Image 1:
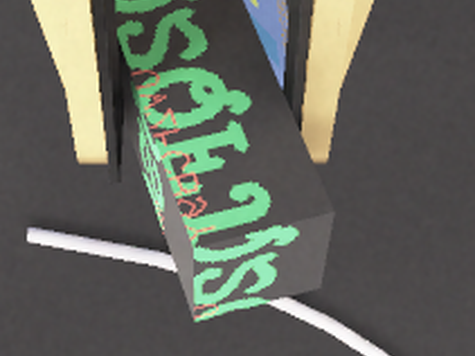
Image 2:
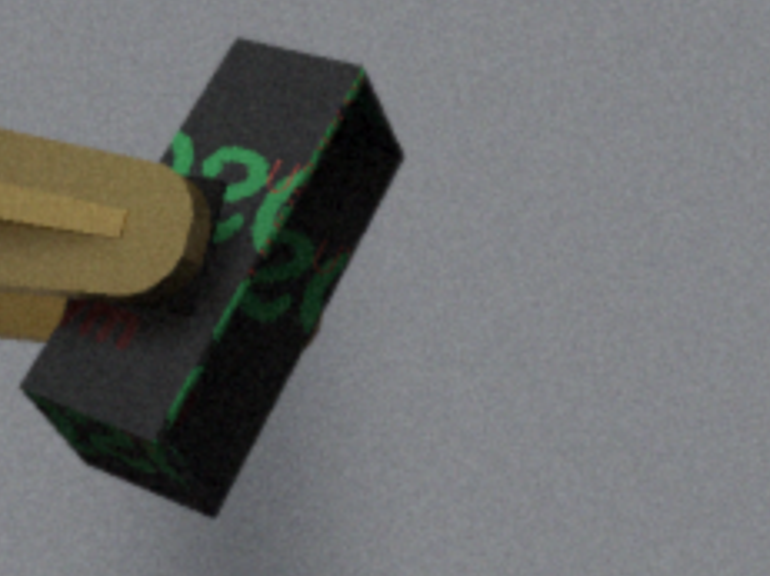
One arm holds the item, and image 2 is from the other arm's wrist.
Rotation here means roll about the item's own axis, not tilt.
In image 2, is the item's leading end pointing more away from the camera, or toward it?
toward
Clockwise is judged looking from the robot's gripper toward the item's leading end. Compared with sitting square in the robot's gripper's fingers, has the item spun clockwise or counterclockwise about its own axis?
counterclockwise
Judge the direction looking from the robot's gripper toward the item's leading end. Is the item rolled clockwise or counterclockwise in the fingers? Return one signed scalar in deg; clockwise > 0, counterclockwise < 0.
-17
